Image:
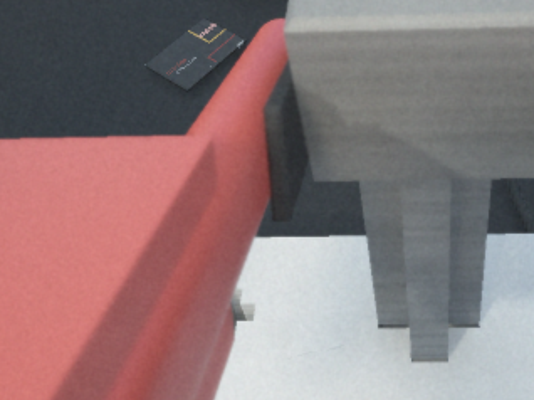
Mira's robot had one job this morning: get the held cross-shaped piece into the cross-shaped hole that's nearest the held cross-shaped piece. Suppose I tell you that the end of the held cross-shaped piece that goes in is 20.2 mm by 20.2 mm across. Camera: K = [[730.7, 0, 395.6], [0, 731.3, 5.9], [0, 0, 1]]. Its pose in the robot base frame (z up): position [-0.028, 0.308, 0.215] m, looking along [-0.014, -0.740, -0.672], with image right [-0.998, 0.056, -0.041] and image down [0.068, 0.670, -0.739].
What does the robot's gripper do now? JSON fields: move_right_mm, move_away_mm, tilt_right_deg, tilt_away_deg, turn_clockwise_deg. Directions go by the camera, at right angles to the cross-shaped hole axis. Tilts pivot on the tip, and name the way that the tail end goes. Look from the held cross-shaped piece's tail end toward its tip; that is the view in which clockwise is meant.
{"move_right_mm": 0.0, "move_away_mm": 0.0, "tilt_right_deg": 0, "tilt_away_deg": 1, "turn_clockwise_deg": 0}
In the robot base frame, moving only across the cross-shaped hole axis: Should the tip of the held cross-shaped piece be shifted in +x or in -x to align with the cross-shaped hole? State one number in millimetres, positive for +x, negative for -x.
0
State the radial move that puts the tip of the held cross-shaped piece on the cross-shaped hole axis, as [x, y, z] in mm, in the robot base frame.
[0.0, 0.0, 0.0]
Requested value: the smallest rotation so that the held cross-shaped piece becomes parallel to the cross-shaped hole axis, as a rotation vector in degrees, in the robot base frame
[1, 0, 0]
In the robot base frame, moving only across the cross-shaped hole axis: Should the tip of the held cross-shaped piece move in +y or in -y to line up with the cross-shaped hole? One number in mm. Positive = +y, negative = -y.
0
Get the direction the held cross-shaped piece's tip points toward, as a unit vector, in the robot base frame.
[0.00, -0.01, -1.00]
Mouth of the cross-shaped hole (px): [428, 310]
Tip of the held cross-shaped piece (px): [428, 306]
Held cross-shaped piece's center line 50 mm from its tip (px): [424, 161]
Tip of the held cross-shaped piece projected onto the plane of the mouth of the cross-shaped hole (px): [428, 310]
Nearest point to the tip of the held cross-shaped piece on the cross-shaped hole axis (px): [428, 307]
